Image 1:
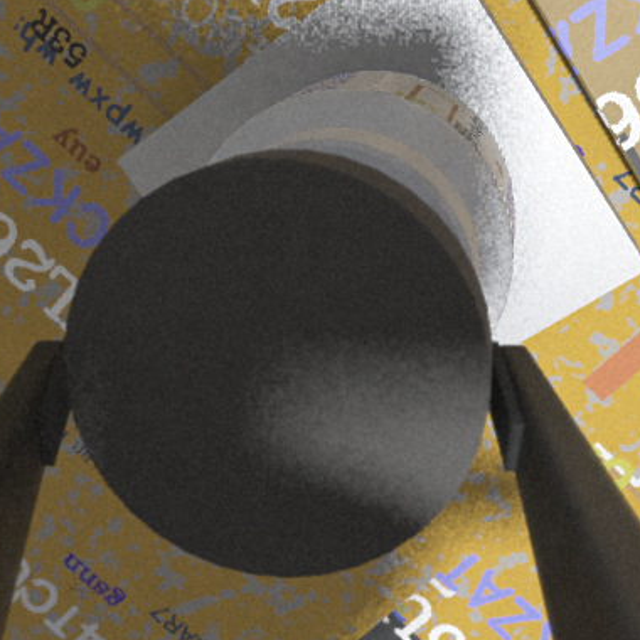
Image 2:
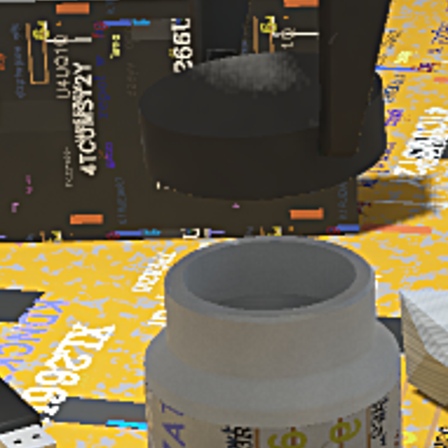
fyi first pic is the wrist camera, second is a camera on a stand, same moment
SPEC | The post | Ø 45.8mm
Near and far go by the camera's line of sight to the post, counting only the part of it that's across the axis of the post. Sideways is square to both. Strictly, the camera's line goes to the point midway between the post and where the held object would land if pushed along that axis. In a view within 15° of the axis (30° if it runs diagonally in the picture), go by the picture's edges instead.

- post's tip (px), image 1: [324, 290]
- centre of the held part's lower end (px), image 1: [290, 349]
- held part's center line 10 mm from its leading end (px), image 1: [275, 370]
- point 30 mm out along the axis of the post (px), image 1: [285, 352]
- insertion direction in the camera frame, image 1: [0.21, -0.33, 0.92]
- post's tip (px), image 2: [269, 274]
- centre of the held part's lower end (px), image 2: [266, 152]
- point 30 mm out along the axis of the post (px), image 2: [265, 144]
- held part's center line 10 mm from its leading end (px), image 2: [261, 109]
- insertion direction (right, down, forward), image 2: [0.04, 0.95, 0.31]
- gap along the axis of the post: 28 mm
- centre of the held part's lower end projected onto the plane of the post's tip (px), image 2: [269, 273]
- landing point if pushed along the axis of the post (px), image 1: [325, 292]

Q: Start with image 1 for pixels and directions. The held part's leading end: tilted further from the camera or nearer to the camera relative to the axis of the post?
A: further

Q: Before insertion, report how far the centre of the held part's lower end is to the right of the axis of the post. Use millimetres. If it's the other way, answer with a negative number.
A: 0

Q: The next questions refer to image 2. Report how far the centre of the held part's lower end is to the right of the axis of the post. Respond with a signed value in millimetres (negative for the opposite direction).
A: 0

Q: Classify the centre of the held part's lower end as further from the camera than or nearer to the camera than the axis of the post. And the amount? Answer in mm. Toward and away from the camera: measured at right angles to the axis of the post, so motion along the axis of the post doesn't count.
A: 0 mm
